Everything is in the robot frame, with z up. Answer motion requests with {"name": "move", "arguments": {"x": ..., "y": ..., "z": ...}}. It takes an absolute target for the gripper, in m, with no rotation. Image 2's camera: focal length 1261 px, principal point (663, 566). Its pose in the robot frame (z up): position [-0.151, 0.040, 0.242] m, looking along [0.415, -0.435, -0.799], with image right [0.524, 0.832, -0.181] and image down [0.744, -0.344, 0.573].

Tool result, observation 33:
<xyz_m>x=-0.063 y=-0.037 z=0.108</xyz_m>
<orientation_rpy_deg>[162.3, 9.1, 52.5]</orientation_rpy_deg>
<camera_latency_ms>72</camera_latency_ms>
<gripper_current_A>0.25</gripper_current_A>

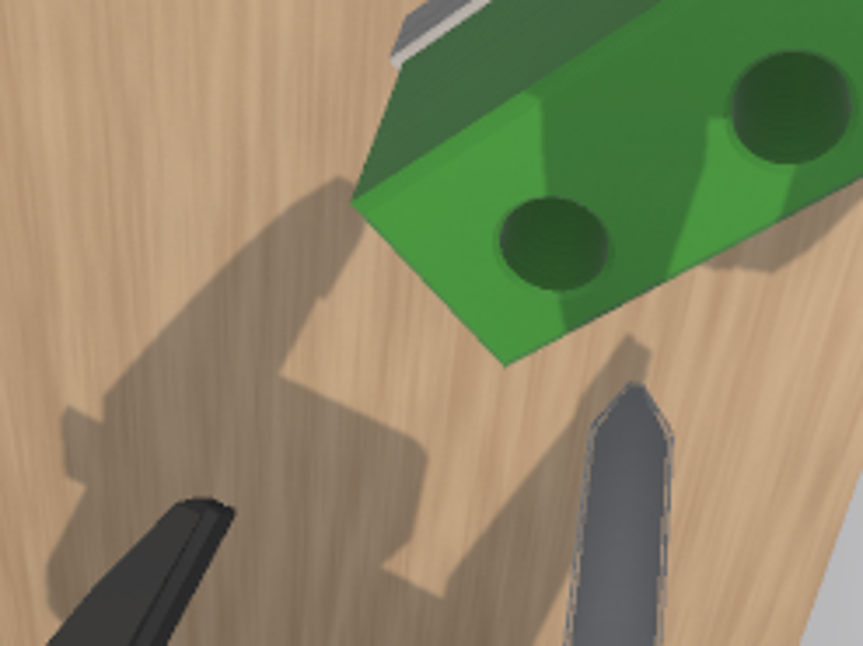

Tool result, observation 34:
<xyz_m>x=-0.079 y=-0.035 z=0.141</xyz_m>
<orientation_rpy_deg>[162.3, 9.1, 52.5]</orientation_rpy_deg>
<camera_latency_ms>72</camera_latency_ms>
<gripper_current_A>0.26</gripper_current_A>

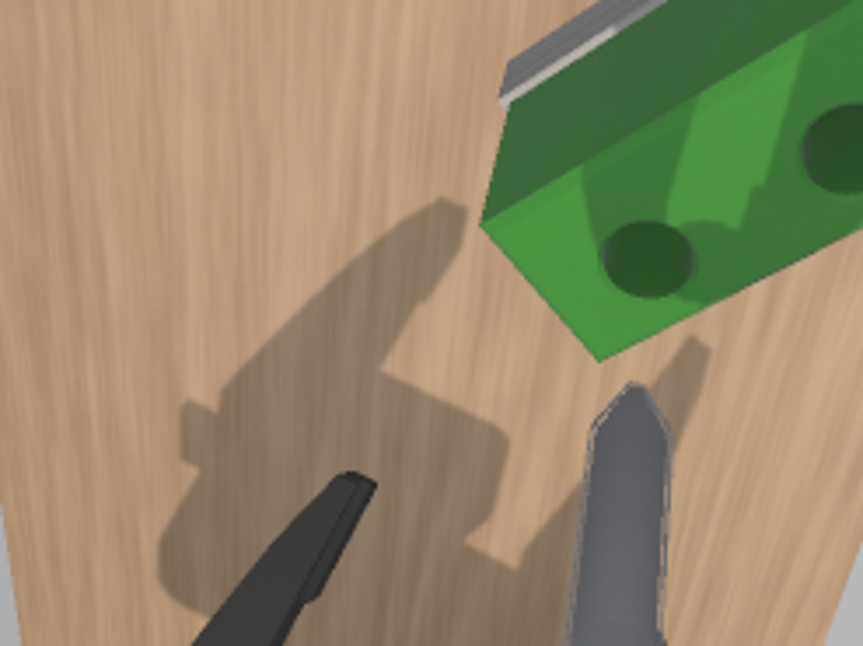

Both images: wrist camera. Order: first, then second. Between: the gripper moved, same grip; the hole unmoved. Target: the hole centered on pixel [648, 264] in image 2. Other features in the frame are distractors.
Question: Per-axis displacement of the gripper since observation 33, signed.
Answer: x=-0.016 y=0.002 z=0.033
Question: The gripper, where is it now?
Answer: x=-0.079 y=-0.035 z=0.141
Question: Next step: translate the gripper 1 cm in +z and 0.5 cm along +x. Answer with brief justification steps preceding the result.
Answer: Now at x=-0.079 y=-0.035 z=0.141
Move by x=0.005 y=0.000 z=0.010
x: -0.079 + 0.005 = -0.074
y: -0.035 + 0.000 = -0.035
z: 0.141 + 0.010 = 0.151
Answer: {"name": "move", "arguments": {"x": -0.074, "y": -0.035, "z": 0.151}}
